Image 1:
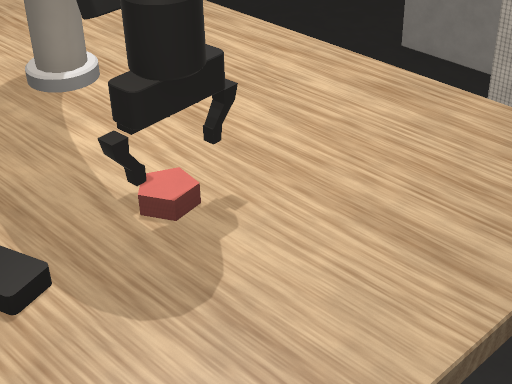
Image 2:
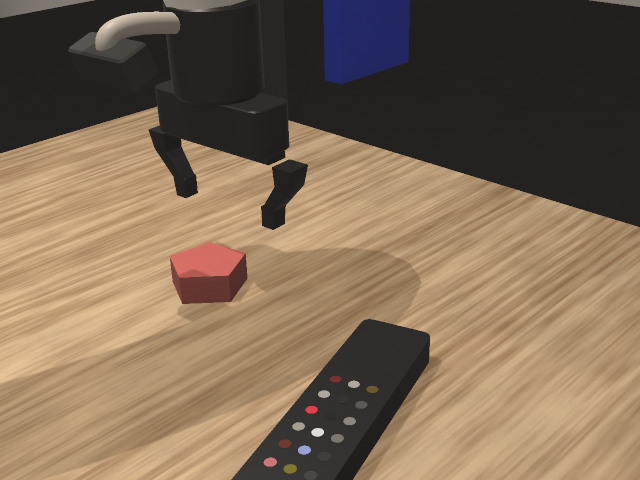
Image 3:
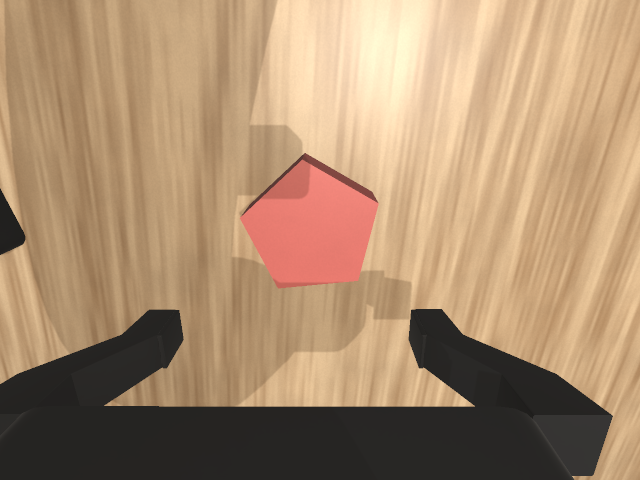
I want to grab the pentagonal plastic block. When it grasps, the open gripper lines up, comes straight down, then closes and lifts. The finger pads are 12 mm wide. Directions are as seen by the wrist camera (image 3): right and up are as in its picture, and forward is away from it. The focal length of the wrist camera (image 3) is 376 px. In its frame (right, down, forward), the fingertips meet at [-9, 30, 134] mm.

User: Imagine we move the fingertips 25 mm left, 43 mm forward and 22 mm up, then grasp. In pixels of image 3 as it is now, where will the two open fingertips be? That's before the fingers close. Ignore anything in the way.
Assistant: [161, 256] and [333, 256]

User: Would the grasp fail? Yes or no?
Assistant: Yes
